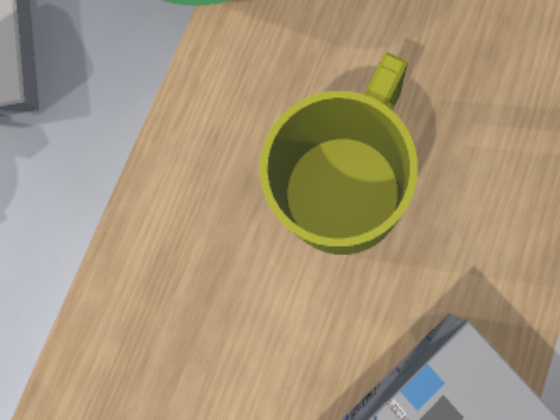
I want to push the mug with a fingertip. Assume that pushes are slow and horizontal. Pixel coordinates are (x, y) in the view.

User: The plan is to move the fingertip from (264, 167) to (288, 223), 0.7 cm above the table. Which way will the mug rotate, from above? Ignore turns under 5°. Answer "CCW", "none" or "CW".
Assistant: CCW
